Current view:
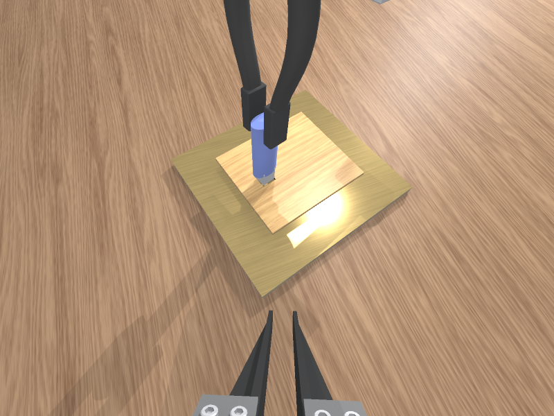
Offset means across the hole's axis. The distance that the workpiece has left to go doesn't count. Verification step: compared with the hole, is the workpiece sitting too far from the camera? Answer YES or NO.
NO

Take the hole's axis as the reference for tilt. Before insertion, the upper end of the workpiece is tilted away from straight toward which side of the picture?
Right

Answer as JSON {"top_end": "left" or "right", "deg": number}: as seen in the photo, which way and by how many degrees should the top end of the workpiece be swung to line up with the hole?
{"top_end": "left", "deg": 4}

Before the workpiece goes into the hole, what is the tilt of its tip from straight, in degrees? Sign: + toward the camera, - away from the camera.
+5°
